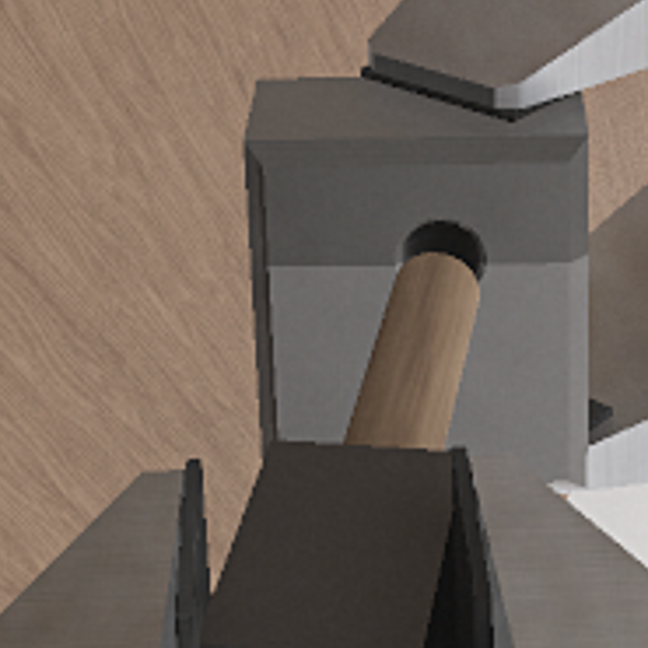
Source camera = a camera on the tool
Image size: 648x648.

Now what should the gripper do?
Swing the held rod's back end 7° right, pivoting on its tip. Move the held rod 7.6 mm away from the camera. Then guide it straight in.
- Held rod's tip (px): x=436, y=291
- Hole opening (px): x=440, y=259
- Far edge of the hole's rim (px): x=440, y=294
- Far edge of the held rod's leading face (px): x=436, y=329
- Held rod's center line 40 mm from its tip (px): x=344, y=622
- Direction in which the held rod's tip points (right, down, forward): [0.18, -0.37, 0.91]
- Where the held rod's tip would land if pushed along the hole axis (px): x=437, y=177
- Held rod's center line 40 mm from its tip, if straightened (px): x=434, y=615
